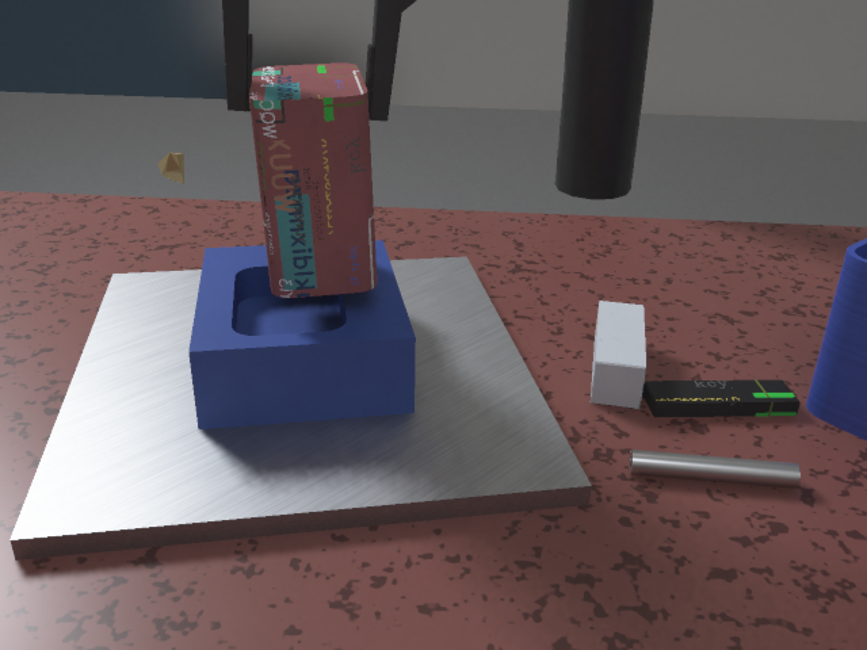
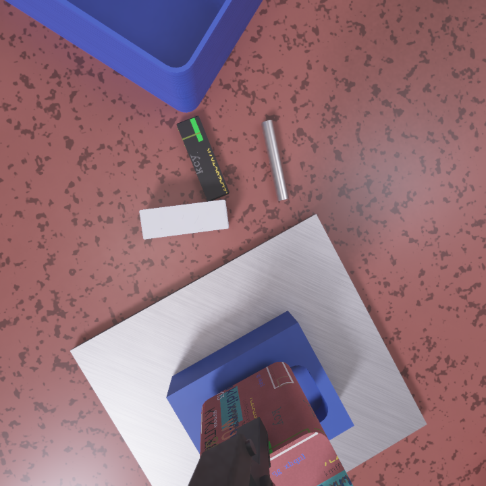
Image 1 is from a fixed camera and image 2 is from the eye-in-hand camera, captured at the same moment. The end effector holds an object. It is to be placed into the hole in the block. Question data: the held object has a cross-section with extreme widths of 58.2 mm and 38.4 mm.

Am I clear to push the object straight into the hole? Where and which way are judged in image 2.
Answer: Not yet. Tilt the object's back end 2° towards the camera, pivoting on its leading end. Move the object 10.9 mm right and 11.4 mm away from the camera. Then slide it straight in.
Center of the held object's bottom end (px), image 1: [322, 263]
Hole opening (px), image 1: [288, 296]
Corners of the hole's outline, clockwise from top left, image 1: [235, 267], [335, 262], [348, 330], [230, 337]
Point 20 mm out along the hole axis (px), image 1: [285, 247]
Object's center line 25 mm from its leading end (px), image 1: [316, 201]
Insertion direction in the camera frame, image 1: [-0.02, 0.89, 0.46]
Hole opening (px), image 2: [275, 412]
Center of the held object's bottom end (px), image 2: [255, 408]
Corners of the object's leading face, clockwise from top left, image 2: [196, 405], [284, 356], [313, 410], [227, 458]
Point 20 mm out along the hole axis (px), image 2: [281, 430]
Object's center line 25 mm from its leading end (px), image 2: [262, 433]
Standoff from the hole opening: 9.6 mm
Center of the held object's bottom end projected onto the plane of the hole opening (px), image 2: [254, 400]
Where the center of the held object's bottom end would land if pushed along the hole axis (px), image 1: [322, 285]

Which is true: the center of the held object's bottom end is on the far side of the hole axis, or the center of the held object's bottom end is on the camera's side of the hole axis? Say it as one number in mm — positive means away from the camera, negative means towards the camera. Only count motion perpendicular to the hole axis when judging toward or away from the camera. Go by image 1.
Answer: 8.3

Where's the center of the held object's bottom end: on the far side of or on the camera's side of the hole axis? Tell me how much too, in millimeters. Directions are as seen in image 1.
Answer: 8.3 mm to the far side
